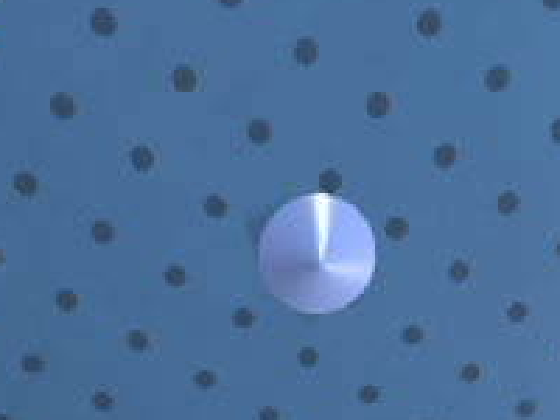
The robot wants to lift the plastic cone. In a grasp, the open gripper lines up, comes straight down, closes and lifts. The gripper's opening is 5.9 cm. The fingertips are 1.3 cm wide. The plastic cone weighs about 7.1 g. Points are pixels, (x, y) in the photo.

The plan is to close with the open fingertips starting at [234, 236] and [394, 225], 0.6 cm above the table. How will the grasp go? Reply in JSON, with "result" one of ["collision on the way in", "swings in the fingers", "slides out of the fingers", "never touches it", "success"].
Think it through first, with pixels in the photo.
Way in: clear.
The fingers overlap it by 0.7 cm from their tips.
They meet a corner or a slope.
That's too steep for friction to hold.
Answer: {"result": "slides out of the fingers"}
